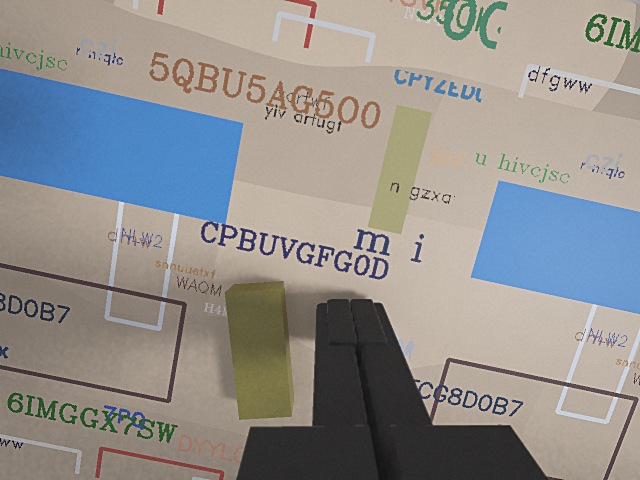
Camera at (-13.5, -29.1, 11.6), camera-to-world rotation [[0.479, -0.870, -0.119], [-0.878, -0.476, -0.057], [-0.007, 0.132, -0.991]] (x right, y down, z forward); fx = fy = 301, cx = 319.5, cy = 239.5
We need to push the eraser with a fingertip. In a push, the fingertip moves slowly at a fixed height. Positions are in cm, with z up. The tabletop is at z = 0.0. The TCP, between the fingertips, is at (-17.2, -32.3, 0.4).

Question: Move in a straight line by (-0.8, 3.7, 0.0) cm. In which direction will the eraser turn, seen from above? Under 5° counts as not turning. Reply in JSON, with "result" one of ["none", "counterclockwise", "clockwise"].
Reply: {"result": "counterclockwise"}

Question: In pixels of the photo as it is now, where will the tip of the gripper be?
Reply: (254, 295)

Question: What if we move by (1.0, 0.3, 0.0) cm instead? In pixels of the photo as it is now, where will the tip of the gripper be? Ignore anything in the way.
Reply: (356, 298)

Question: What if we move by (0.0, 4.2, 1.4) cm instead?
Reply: (244, 281)

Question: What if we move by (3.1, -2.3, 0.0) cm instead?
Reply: (441, 282)

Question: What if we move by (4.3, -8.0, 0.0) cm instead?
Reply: (585, 325)
